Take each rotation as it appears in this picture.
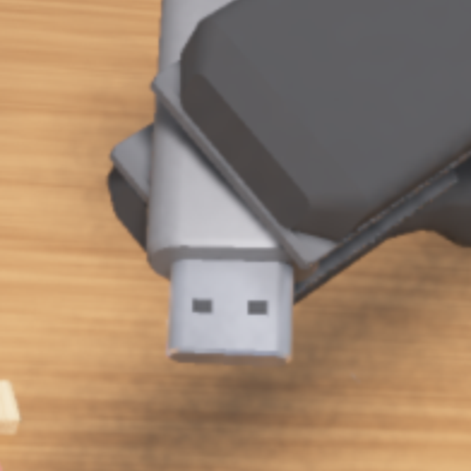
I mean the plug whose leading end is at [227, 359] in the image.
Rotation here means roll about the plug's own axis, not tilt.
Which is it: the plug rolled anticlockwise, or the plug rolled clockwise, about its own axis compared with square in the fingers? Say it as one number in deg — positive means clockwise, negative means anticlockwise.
-18.9
